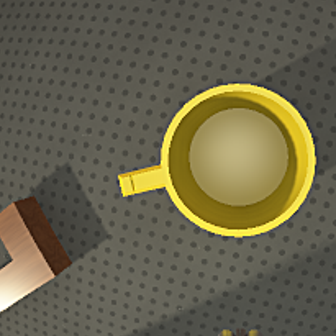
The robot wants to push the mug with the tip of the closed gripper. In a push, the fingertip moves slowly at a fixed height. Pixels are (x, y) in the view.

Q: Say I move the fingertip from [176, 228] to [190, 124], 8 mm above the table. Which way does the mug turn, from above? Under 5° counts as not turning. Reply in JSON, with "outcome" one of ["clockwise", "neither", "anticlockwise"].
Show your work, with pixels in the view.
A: In the view, it goes mostly up.
The center of mass is at [228, 160].
The push's line passes left of the center of mass.
Pushing up, left of the center of mass, turns it clockwise.
Answer: {"outcome": "clockwise"}
